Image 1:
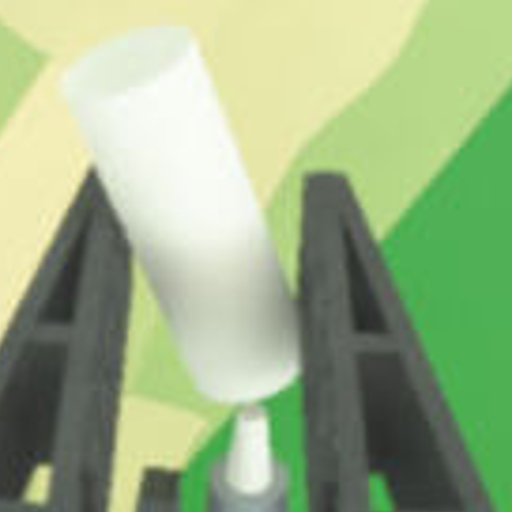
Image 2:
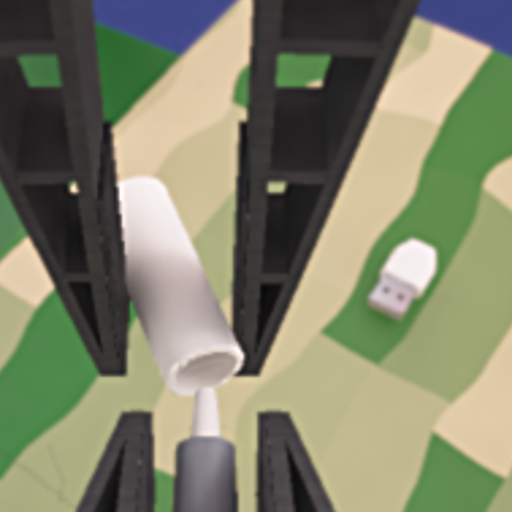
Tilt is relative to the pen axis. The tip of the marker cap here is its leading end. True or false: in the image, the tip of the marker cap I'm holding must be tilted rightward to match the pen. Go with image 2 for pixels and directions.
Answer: False

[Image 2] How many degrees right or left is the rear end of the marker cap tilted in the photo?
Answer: 21° left.

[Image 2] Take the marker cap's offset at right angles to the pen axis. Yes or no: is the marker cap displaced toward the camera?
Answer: No

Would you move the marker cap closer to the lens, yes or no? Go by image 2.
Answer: Yes
